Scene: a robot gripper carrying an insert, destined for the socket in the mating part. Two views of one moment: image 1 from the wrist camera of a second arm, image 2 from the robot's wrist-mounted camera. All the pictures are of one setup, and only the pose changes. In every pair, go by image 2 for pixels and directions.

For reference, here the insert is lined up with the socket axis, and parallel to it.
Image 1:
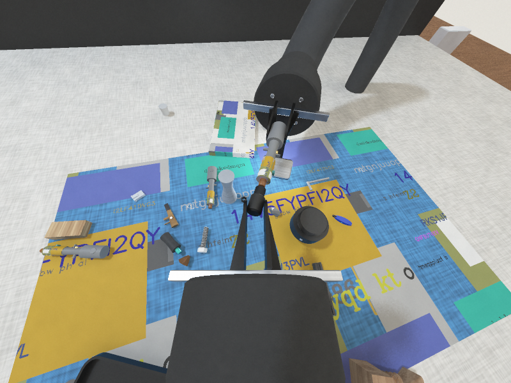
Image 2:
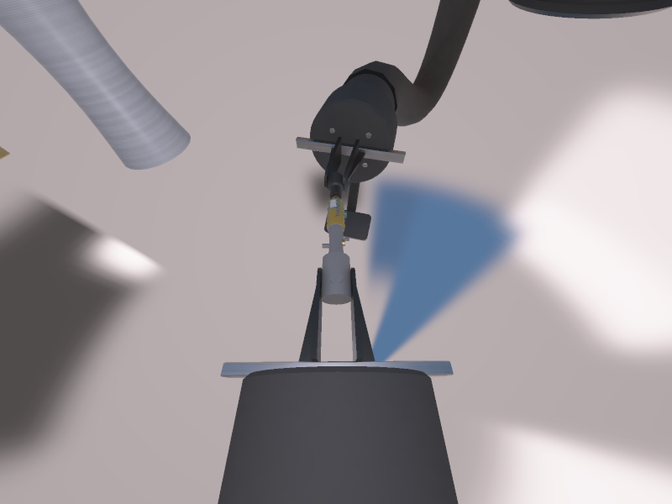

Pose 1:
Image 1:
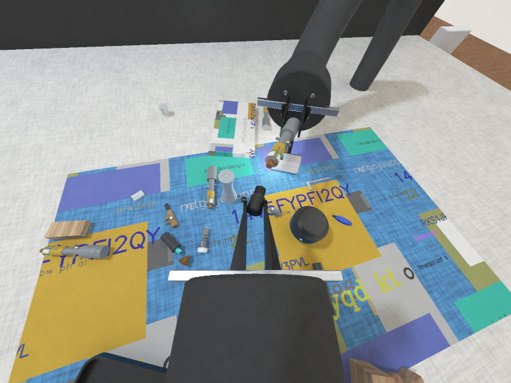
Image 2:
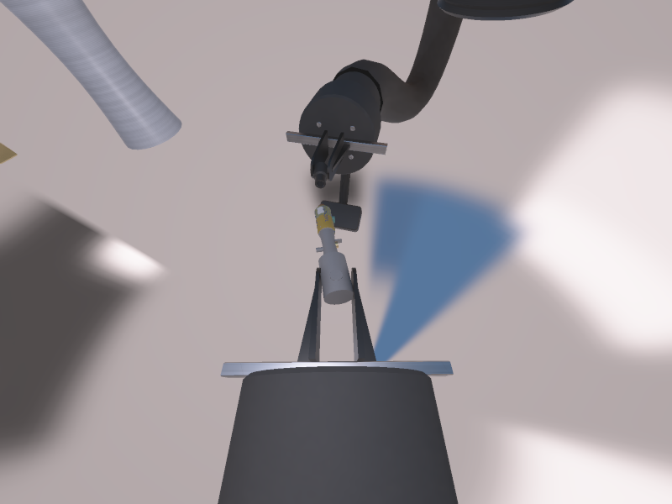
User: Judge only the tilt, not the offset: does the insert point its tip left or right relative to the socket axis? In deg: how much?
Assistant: left, 8 deg

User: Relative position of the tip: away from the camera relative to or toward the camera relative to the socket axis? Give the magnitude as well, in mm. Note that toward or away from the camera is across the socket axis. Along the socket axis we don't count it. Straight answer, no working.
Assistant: away, 3 mm

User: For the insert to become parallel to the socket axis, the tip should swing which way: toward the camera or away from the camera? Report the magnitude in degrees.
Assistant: toward, 8 deg

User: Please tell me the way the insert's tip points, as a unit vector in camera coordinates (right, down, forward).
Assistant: [-0.16, -0.75, 0.65]

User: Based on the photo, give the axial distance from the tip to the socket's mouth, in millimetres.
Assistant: 24 mm

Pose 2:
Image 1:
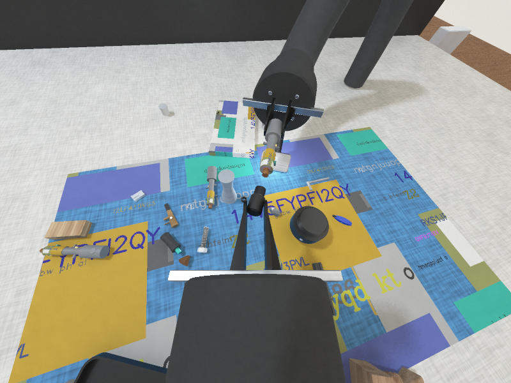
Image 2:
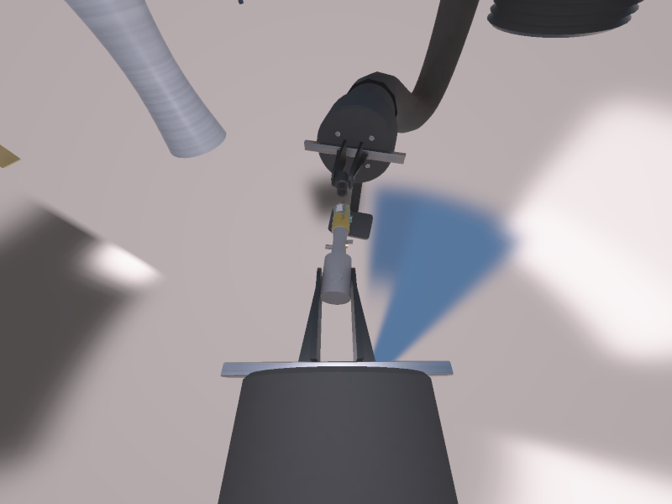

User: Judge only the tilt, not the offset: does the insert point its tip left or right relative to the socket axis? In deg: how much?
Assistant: right, 4 deg

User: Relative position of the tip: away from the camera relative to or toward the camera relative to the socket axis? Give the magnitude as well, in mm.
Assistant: toward, 2 mm

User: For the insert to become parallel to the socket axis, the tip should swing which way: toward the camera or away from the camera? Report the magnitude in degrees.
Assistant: toward, 3 deg

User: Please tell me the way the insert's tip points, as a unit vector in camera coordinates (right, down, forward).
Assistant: [0.07, -0.77, 0.63]

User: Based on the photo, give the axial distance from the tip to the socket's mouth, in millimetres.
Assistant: 17 mm

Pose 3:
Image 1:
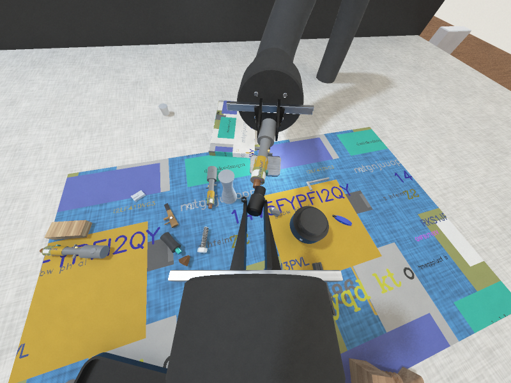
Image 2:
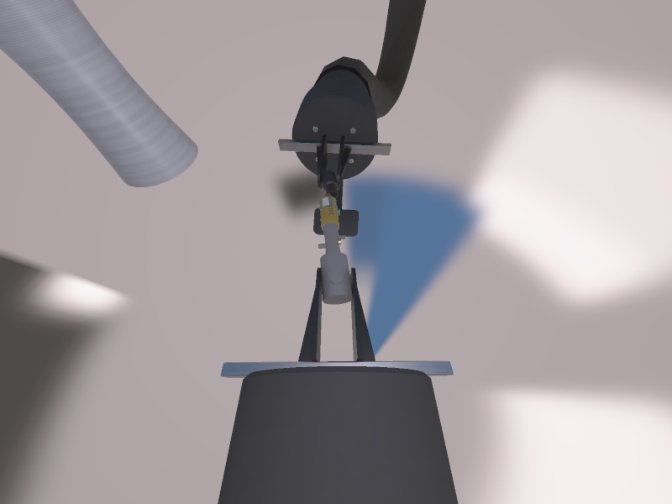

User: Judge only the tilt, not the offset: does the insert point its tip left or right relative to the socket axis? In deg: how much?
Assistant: right, 5 deg

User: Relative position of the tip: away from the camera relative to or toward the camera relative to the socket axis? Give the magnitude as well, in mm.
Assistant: toward, 1 mm

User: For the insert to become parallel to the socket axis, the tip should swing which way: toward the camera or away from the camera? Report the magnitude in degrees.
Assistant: away, 2 deg

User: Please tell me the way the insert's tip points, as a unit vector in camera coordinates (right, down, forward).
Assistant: [-0.10, -0.85, 0.52]

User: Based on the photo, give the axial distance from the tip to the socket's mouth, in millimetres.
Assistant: 0 mm

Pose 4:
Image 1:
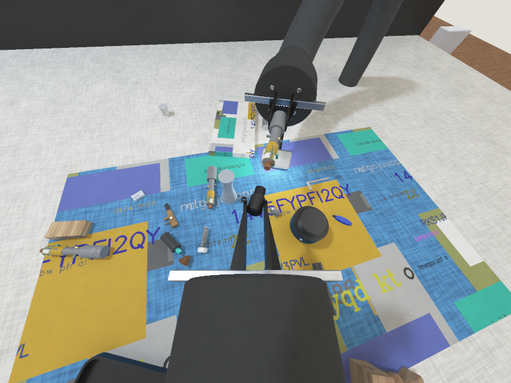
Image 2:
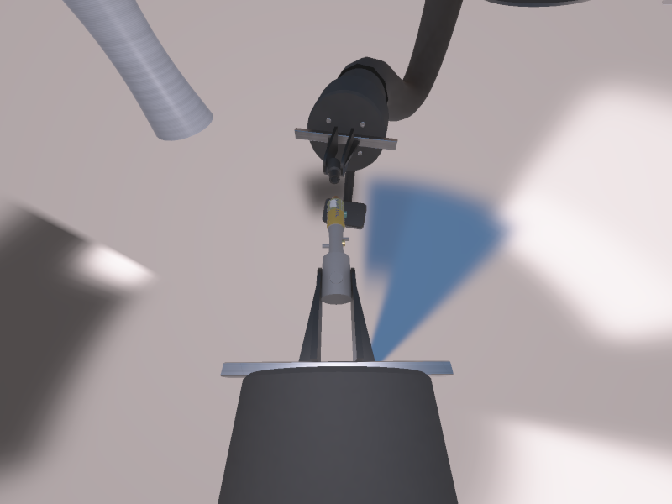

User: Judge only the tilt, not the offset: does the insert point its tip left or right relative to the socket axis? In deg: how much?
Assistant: right, 2 deg

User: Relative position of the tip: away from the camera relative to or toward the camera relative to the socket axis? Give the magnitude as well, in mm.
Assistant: toward, 1 mm

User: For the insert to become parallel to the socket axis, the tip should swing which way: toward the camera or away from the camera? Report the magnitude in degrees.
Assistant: 0 deg

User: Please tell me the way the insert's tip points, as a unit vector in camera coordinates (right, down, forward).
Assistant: [-0.01, -0.83, 0.56]

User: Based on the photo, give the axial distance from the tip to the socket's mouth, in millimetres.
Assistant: 25 mm

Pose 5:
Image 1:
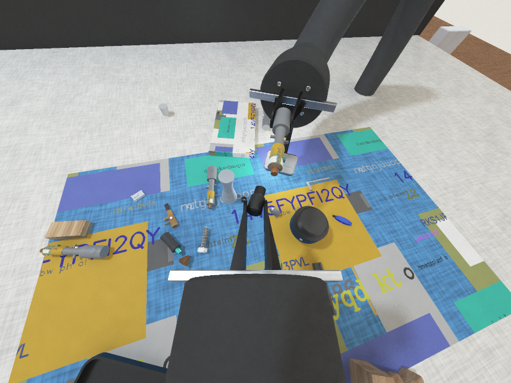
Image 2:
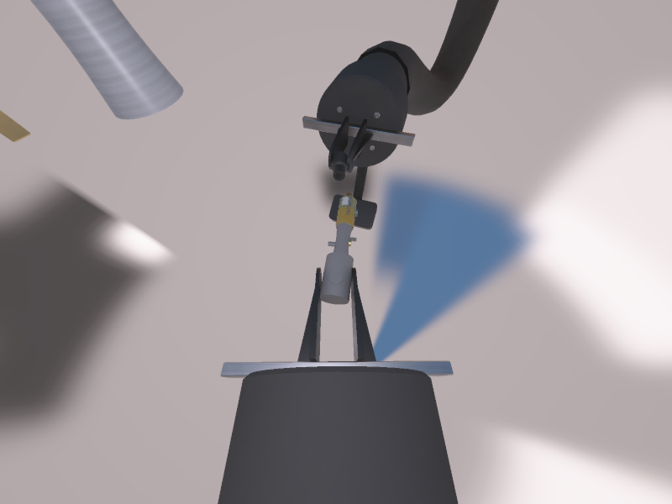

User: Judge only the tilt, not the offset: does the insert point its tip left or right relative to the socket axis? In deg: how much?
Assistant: right, 5 deg

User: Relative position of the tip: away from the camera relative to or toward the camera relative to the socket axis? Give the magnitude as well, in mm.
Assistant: away, 8 mm

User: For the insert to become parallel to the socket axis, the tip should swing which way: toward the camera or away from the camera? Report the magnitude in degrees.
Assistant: away, 2 deg

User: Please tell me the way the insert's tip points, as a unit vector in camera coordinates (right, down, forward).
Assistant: [0.14, -0.85, 0.51]

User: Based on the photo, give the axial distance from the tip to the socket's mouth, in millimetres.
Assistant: 12 mm
